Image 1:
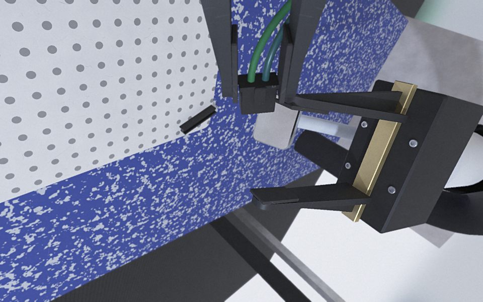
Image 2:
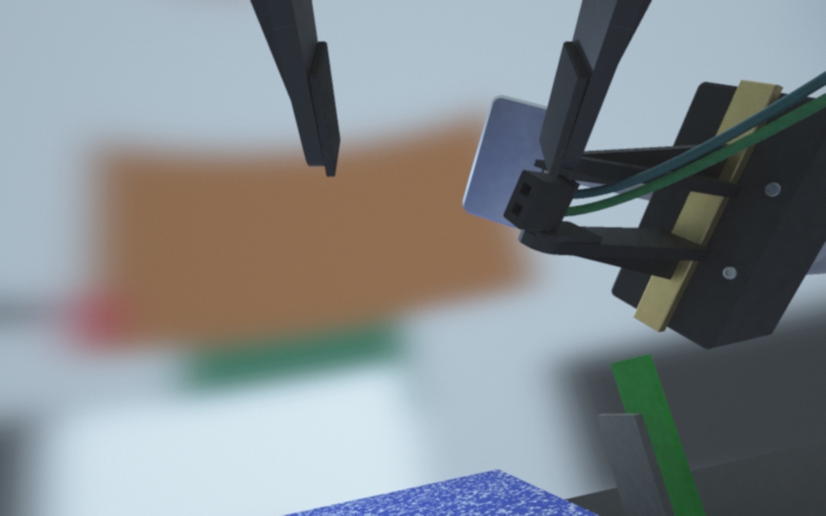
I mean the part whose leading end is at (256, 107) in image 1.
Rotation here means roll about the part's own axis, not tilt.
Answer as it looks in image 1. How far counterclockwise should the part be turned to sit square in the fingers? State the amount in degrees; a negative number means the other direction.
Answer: -7
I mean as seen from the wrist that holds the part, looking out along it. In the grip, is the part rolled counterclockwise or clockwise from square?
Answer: counterclockwise
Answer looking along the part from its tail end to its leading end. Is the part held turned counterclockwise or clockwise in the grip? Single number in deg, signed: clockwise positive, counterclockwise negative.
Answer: -7
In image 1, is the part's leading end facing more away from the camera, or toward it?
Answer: away
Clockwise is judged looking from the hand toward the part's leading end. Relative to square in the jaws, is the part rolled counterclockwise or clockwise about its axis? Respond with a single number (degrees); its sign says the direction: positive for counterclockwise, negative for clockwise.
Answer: 7
